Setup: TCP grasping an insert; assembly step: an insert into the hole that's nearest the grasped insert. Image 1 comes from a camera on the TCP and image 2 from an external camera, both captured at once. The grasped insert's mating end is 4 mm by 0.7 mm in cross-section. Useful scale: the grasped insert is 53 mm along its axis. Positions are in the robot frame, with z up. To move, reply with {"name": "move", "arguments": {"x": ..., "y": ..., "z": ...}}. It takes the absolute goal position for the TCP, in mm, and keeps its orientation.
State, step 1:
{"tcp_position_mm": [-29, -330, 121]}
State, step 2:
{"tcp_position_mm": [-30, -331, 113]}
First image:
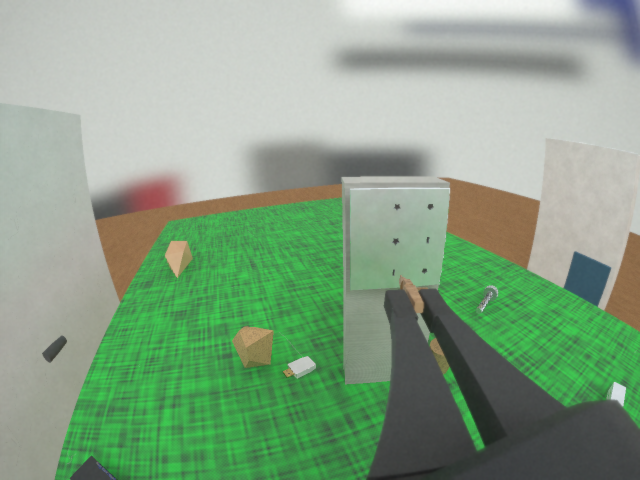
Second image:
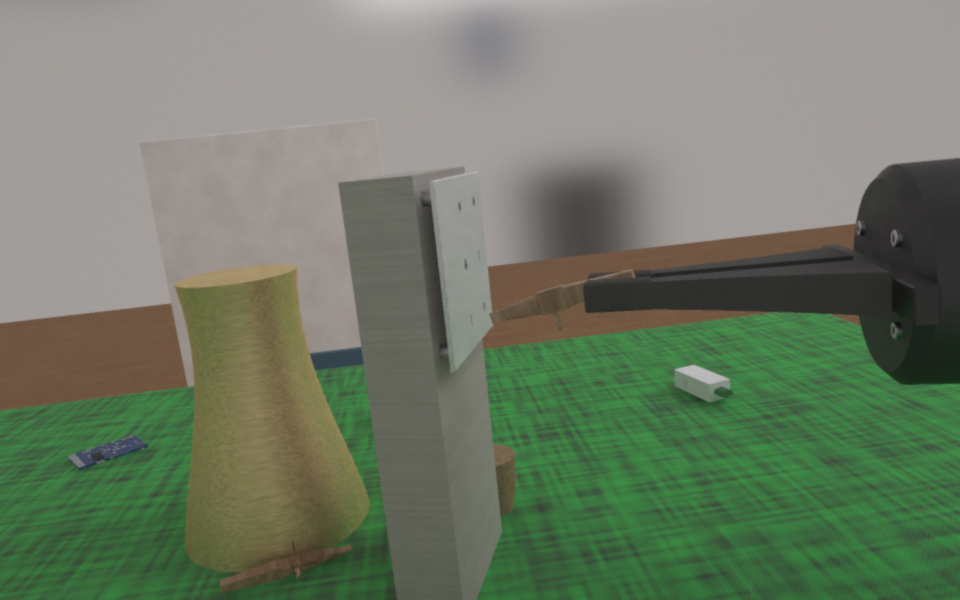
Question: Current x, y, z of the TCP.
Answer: [-30, -331, 113]
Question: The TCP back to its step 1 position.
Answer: {"name": "move", "arguments": {"x": -29, "y": -330, "z": 121}}
